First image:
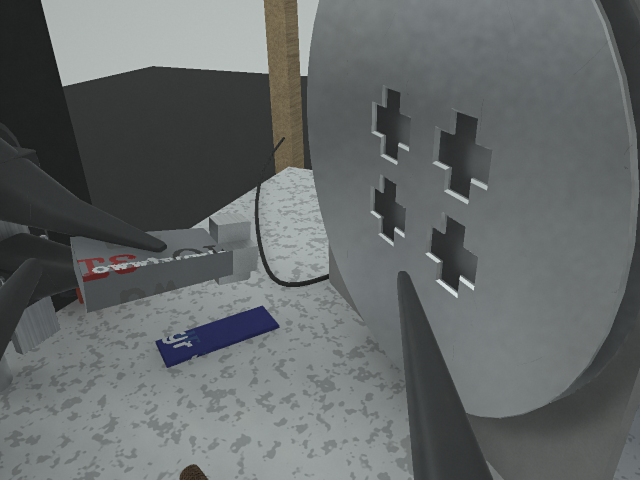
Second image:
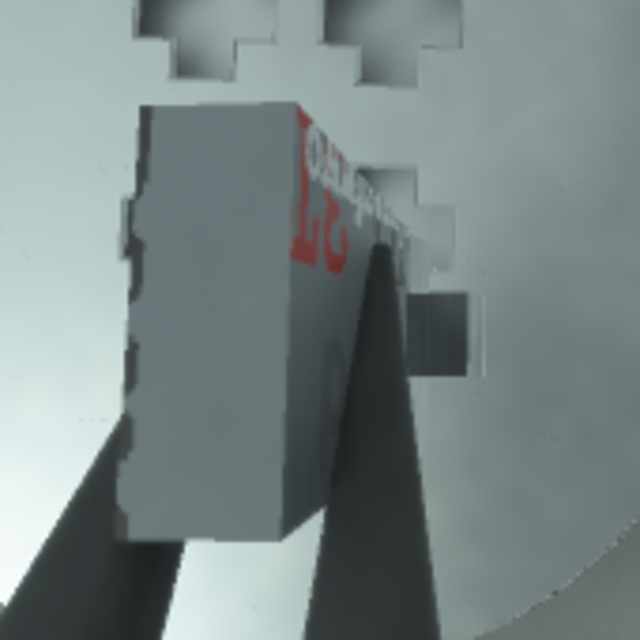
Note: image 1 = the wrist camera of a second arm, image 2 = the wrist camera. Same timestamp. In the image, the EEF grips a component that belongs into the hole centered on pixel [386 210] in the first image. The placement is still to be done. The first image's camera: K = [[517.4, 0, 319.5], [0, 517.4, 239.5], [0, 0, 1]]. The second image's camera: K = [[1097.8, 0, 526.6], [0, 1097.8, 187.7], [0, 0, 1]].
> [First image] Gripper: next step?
Tilt the component's back end 3 degrees down in the image and 8 degrees away from the camera, pivoting on its leading end. Roll it 2 degrees clockwise, as seen from its back end. Move the component 2 mm up in the image and 17 mm towards the camera. Then slide it straight in.

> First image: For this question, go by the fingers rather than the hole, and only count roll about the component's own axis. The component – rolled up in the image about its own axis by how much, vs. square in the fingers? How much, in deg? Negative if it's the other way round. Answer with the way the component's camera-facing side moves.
2
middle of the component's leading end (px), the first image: [245, 246]
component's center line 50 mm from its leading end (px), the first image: [113, 267]
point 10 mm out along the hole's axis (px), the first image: [365, 215]
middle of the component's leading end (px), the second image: [392, 338]
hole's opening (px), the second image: [381, 237]
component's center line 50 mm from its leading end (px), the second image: [259, 321]
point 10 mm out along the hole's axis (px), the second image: [374, 236]
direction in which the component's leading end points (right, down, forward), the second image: [0.12, 0.16, 0.98]
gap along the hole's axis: 56 mm
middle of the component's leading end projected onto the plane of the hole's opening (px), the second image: [430, 316]
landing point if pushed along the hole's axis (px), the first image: [369, 218]

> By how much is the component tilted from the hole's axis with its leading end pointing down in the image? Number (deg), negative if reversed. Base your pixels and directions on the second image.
6

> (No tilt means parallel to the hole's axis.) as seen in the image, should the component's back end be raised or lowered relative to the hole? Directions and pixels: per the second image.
it should be lowered.
